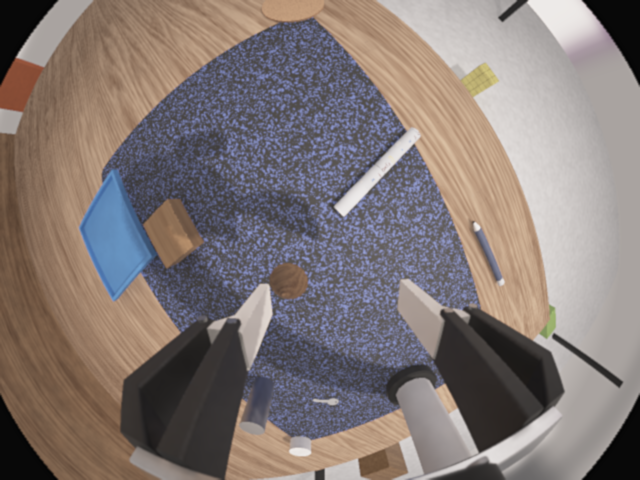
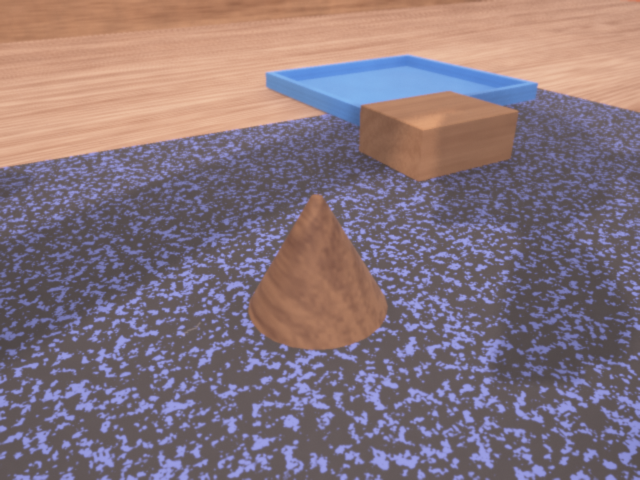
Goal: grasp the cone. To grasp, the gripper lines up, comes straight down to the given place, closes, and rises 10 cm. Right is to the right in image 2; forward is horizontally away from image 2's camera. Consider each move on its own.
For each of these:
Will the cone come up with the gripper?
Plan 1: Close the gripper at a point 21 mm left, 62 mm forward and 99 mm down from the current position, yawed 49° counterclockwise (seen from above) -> No
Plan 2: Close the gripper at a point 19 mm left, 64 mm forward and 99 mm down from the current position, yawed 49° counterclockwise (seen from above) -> No
